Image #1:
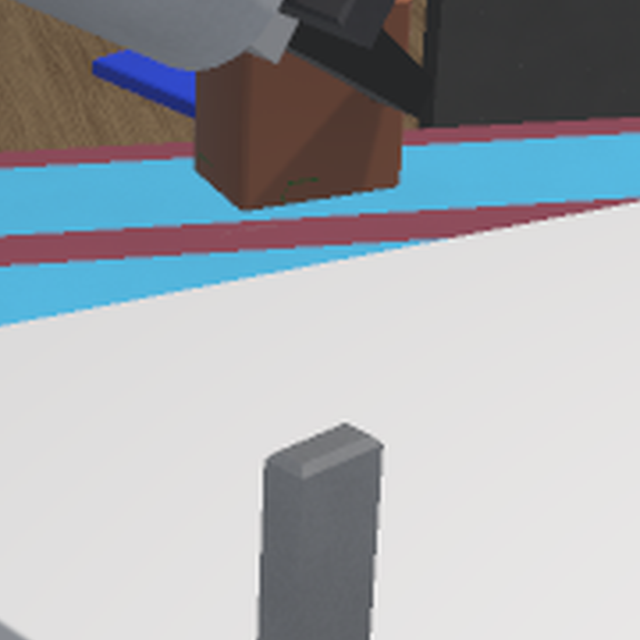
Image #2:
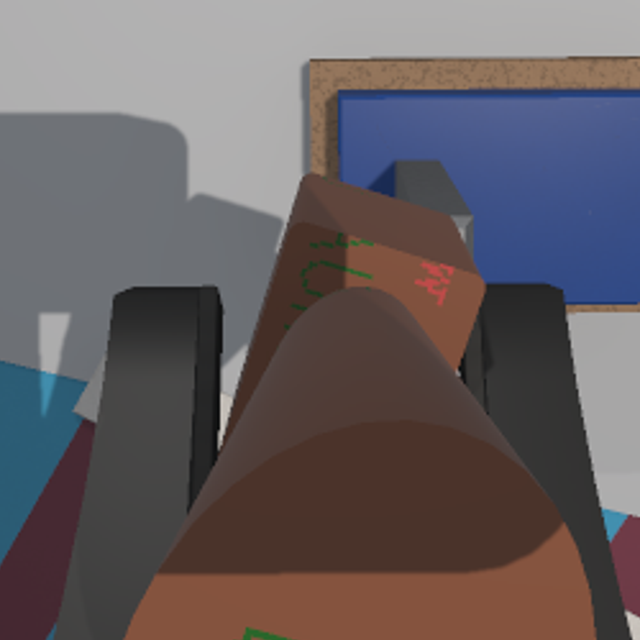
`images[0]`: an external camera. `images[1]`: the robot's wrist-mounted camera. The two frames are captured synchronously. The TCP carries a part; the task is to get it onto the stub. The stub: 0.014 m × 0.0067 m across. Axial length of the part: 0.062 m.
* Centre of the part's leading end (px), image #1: [296, 178]
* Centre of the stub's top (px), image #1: [324, 442]
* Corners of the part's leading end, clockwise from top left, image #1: [190, 169], [349, 145], [403, 187], [240, 213]
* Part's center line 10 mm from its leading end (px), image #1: [299, 99]
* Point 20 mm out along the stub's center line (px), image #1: [332, 294]
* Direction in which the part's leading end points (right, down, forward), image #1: [-0.03, 0.84, 0.54]
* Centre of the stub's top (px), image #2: [445, 278]
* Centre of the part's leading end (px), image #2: [344, 306]
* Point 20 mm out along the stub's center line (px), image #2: [463, 326]
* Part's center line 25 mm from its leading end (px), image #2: [344, 399]
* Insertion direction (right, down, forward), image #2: [-0.03, -0.22, 0.98]
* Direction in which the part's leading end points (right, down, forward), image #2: [-0.02, -0.22, 0.98]
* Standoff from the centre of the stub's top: 30 mm
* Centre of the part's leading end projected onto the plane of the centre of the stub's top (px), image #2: [342, 239]
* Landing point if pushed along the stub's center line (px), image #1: [286, 397]
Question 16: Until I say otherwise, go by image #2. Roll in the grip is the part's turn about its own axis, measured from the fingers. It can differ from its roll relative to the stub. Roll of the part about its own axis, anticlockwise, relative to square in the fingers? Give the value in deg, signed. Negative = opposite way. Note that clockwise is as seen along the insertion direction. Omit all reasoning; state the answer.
-18.0
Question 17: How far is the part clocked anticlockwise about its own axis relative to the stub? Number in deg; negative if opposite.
-18.0
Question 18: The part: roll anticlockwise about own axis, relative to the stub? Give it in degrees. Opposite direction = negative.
-18.0
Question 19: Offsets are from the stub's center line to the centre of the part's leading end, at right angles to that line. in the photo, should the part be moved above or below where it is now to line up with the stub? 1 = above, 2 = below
2
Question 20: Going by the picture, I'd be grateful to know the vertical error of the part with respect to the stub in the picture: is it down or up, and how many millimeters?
Up, 5 mm
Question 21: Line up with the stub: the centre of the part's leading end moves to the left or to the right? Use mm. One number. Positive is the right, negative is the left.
12
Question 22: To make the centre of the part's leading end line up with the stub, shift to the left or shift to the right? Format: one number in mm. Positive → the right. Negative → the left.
12
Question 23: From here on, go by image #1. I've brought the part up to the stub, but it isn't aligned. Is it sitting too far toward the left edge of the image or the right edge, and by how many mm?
The left edge, 5 mm
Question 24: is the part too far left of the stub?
yes
